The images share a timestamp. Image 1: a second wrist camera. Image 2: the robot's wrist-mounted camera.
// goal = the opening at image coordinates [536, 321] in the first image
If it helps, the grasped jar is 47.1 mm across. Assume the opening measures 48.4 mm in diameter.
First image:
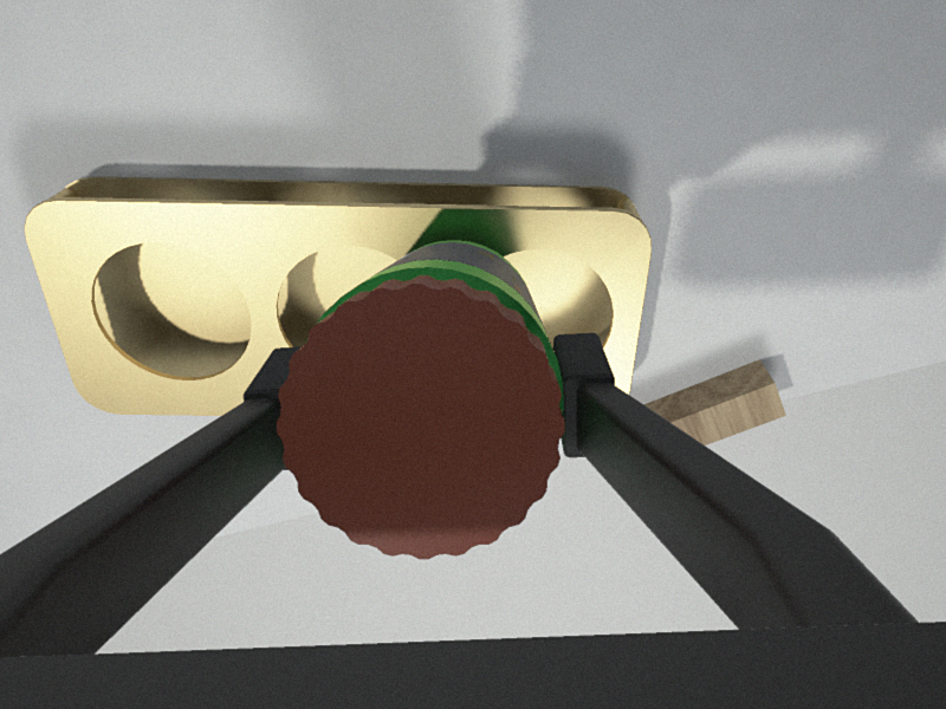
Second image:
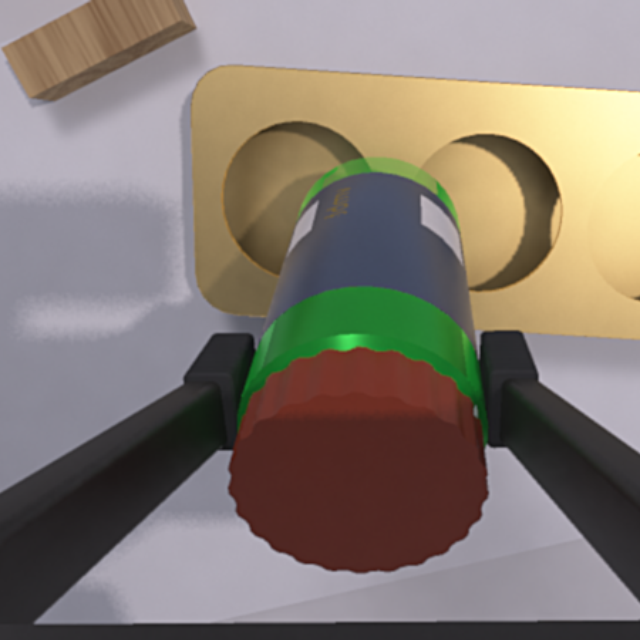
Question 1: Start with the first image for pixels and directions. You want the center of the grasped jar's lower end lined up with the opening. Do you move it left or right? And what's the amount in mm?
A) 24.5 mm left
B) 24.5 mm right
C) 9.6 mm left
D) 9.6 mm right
B
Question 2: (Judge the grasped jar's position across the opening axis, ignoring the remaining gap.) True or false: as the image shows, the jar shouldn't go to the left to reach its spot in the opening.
True
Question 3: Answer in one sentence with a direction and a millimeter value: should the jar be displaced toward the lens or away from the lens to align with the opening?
It should be displaced 7.6 mm away from the lens.
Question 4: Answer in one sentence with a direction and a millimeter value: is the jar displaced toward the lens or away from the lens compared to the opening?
It is displaced 7.6 mm toward the lens.
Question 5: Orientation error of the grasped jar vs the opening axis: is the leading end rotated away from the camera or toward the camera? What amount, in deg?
Away, 19 deg
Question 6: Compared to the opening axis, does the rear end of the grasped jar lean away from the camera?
No
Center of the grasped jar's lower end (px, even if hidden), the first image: [454, 320]
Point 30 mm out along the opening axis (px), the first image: [543, 373]
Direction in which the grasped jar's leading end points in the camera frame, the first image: [0.02, -0.21, 0.98]
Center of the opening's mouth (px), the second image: [300, 203]
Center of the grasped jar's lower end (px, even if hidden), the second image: [379, 232]
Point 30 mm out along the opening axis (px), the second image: [282, 213]
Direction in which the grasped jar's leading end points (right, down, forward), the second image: [0.00, -0.58, 0.82]
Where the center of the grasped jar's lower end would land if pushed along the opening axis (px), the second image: [380, 228]
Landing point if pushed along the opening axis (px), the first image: [455, 303]
